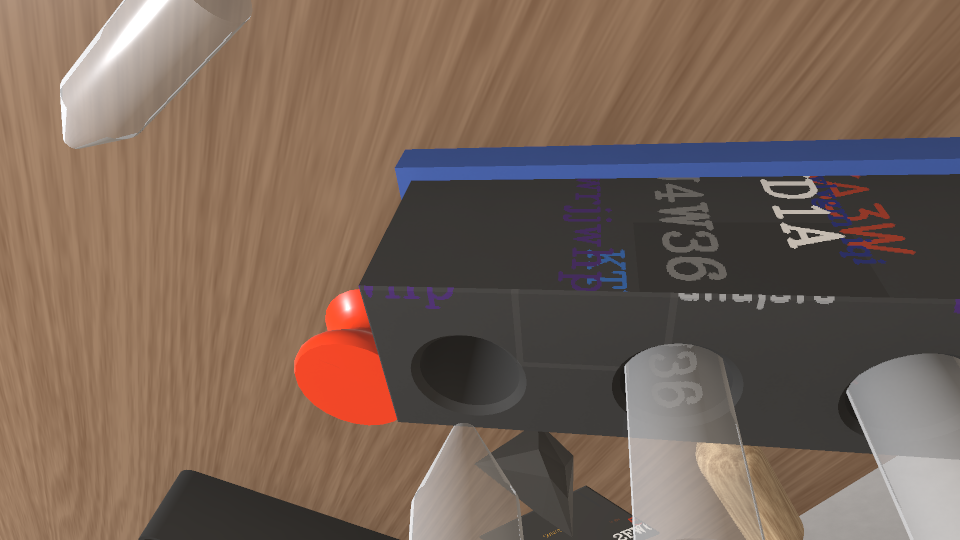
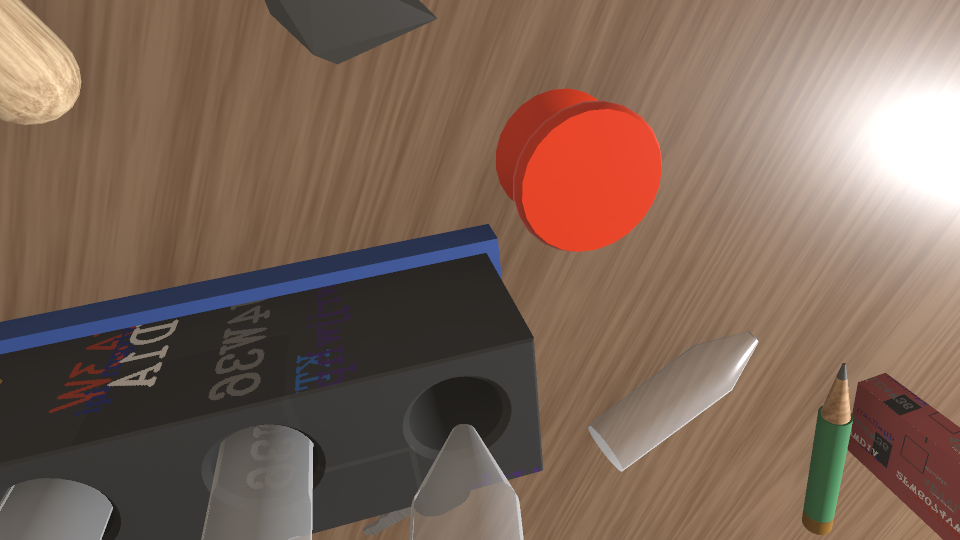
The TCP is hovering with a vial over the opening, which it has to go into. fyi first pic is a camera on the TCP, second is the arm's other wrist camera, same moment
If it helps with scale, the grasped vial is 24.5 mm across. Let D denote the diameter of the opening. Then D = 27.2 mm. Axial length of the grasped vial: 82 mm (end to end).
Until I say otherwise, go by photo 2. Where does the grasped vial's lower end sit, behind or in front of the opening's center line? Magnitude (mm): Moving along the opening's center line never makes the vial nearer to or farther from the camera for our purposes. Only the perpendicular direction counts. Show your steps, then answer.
Photo 2: tip at (463, 431), opening at (458, 419)
Photo 1: tip at (463, 430), opening at (467, 377)
Let g be the gap along the axis, d the offset away from photo 2's camera, and s the offset to the right in photo 2
s ≈ 0.5 mm
In photo 2 it looks 3.3 mm out along the axis: 0.7 g + 0.72 d = 3.3
In photo 1 it looks 13.4 mm out along the axis: 0.76 g - 0.61 d + 0.23 s = 13.4
Solving: g = 11.9 mm, d = -7.0 mm
=> in front, 7.0 mm

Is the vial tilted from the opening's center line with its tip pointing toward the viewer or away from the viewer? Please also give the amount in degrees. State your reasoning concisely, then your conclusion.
Tip at (463, 431)
20 mm back along its center line: (465, 500)
If it were straight, that would be at (482, 493)
The difference has a component of 2.5 px away from the viewer
At about 2.93 px/mm, that's 2.5 / 2.93 = 0.9 mm
Its back end leans asin(0.9 / 20) = 3° that way, so its tip points toward the viewer
=> toward, 3°

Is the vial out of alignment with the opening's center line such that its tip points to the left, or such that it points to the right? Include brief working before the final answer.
Tip at (463, 431)
20 mm back along its center line: (465, 500)
If it were straight, that would be at (482, 493)
The difference has a component of 18.4 px to the left
At about 4.42 px/mm, that's 18.4 / 4.42 = 4.2 mm
Its back end leans asin(4.2 / 20) = 12° that way, so its tip points to the right
=> right
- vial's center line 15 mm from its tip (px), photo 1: (464, 480)
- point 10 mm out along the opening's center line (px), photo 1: (461, 407)
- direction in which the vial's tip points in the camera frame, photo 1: [-0.04, -0.55, 0.83]
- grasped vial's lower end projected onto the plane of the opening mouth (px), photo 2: (454, 401)
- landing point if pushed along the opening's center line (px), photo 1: (471, 395)

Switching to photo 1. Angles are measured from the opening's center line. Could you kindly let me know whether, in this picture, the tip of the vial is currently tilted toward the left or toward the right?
The tip is tilted toward the left.
